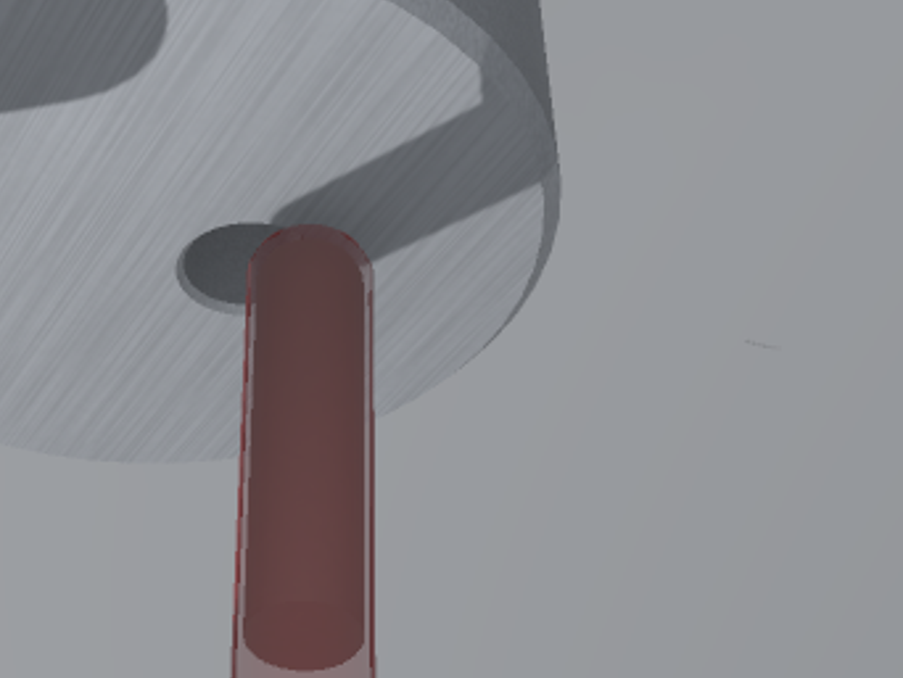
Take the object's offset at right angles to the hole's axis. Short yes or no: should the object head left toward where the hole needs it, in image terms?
Yes
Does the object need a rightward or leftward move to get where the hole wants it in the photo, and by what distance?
Leftward, 4.5 mm
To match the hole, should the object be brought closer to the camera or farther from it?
Farther
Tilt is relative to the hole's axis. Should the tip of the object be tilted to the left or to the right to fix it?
The tip should be tilted to the left.
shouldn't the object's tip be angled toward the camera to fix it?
yes
